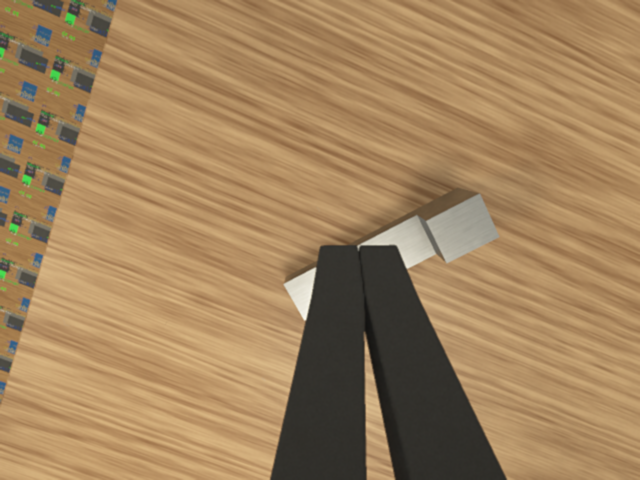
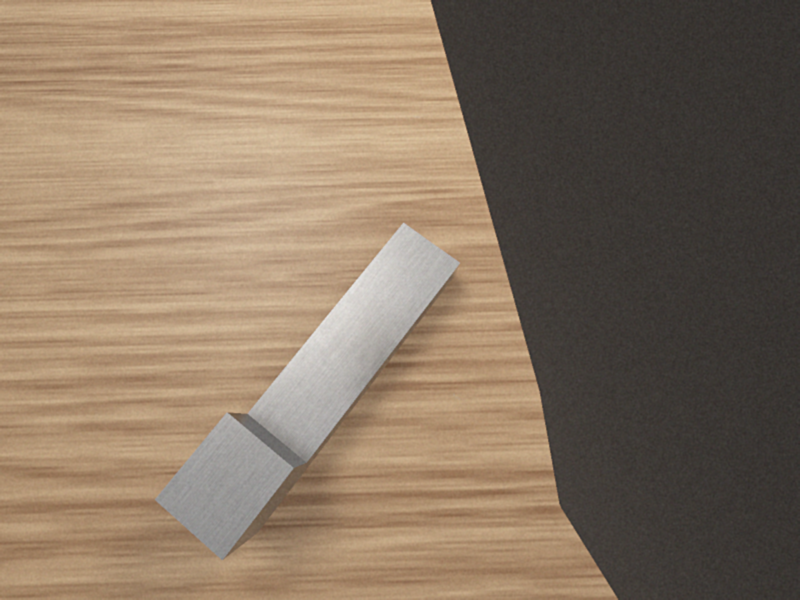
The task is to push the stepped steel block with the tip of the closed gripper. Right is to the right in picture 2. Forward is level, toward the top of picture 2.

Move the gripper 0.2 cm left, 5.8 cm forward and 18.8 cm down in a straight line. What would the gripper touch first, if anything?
The stepped steel block
